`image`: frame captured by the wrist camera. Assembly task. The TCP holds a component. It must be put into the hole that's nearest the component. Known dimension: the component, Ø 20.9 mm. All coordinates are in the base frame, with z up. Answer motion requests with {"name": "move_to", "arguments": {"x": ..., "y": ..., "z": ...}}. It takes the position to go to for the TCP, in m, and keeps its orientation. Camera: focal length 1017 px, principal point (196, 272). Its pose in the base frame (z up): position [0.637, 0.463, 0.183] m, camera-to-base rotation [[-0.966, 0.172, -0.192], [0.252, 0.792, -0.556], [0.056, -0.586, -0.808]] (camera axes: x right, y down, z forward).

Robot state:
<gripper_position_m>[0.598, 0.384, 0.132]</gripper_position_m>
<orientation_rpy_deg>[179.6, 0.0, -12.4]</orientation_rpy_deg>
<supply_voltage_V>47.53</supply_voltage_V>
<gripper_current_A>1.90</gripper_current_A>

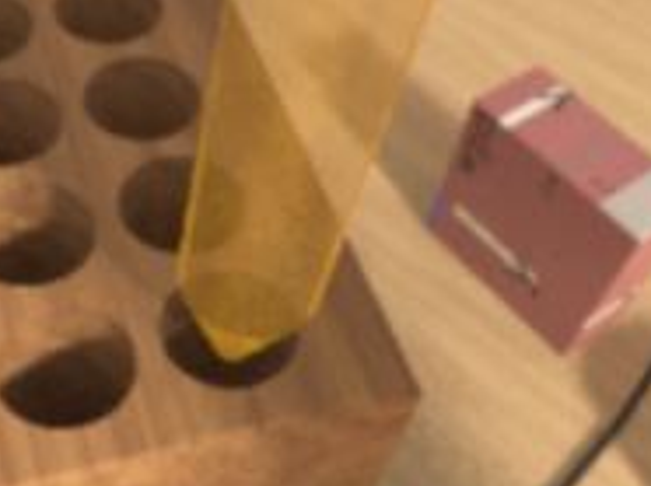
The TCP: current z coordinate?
0.132
